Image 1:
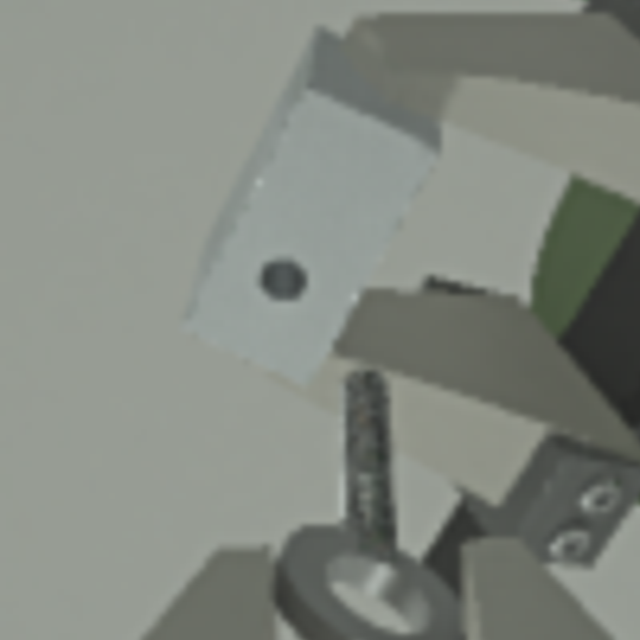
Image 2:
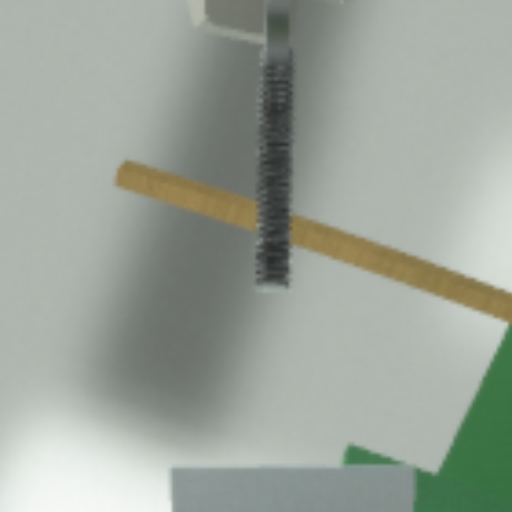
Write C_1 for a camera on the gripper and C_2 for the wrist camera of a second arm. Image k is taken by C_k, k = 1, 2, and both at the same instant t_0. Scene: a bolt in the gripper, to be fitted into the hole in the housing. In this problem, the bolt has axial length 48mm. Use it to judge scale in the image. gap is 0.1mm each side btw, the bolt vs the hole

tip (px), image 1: (364, 388)
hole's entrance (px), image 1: (283, 280)
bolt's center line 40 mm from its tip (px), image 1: (371, 611)
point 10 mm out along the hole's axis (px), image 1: (277, 317)
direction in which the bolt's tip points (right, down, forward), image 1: [0.01, -0.50, 0.86]
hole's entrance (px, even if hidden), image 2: (254, 466)
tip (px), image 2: (272, 289)
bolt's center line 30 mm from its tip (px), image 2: (276, 75)
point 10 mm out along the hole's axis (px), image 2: (254, 394)
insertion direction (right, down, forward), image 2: [0.00, 1.00, 0.02]
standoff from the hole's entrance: 23.1 mm
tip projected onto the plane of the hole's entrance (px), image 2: (272, 465)
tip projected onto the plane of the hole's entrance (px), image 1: (368, 295)
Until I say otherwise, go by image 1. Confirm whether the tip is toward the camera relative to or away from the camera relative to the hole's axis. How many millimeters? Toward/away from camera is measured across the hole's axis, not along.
away, 0.8 mm
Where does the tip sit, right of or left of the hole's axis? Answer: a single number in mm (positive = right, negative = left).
+9.5
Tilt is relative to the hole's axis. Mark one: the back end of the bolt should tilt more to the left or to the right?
left
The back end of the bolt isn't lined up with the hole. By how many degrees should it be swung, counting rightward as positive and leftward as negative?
-2°
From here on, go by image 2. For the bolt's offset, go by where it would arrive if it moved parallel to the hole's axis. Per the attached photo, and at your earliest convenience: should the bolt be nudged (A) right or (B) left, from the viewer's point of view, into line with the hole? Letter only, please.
B
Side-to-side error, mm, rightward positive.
2.5 mm
